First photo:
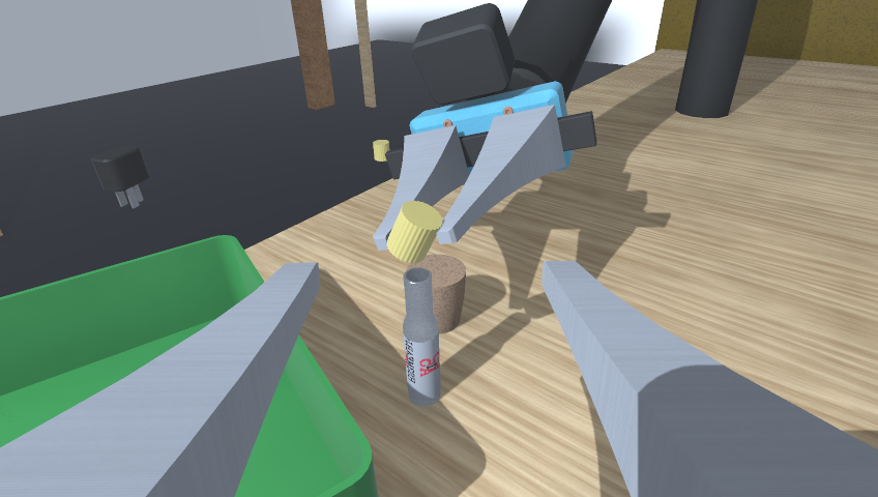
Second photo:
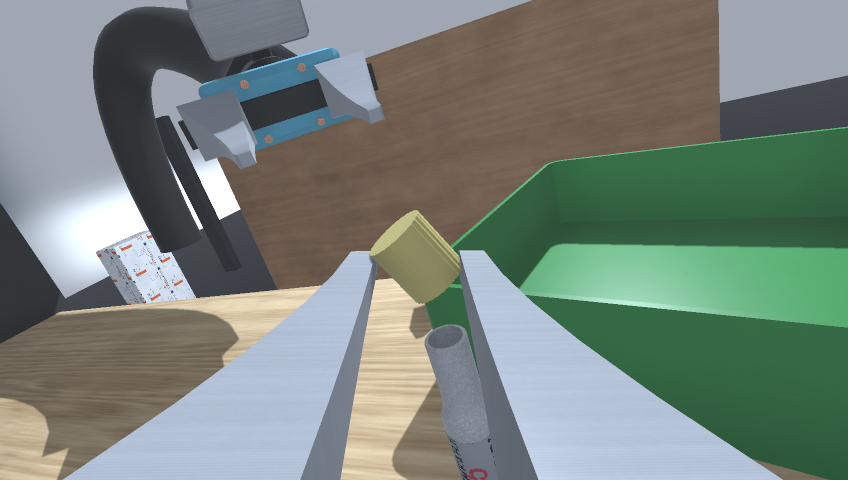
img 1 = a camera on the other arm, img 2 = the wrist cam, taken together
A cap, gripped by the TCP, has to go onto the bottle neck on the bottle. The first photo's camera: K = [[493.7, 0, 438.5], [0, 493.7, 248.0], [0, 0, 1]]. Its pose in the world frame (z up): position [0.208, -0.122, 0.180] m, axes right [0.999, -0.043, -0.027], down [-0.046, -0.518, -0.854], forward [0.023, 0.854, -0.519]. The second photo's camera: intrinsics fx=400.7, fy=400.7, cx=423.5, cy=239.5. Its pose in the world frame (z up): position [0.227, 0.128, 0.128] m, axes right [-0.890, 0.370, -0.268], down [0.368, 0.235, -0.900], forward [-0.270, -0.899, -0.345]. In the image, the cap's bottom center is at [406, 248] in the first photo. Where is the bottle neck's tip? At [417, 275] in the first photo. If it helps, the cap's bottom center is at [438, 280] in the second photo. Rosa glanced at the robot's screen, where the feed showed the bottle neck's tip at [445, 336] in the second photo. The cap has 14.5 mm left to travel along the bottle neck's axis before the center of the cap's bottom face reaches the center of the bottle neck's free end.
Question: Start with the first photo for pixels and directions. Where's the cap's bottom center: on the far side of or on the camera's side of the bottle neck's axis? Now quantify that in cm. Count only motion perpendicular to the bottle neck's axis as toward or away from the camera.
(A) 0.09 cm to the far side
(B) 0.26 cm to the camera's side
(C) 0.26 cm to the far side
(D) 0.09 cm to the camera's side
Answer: B

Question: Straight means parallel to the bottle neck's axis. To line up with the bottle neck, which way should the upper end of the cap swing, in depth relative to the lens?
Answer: Away from the lens

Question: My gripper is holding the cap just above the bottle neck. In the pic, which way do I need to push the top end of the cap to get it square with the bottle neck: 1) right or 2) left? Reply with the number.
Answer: 2

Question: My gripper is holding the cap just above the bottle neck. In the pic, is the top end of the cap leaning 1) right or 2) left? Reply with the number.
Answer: 1

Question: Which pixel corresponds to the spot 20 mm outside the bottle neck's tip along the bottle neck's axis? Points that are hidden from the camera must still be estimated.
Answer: [414, 231]

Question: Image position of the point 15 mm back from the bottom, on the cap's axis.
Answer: [420, 219]

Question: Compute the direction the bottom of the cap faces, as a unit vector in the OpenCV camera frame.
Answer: [-0.38, 0.70, 0.60]

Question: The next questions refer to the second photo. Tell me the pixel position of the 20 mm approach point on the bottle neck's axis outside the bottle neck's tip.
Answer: [424, 269]

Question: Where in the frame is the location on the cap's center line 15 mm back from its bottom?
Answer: [399, 238]

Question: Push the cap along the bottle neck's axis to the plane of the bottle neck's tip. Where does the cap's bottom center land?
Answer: [452, 326]

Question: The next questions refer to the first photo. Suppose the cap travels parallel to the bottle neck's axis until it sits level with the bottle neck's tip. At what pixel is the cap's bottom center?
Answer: [408, 279]

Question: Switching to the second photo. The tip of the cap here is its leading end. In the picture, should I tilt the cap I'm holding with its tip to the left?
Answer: Yes

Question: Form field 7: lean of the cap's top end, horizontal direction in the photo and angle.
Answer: Left, 25°

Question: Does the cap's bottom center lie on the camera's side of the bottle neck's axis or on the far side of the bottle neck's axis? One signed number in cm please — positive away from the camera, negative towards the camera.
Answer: 0.36

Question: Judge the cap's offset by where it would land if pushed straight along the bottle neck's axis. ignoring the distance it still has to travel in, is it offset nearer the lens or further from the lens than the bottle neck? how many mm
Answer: further from the lens, 3.6 mm
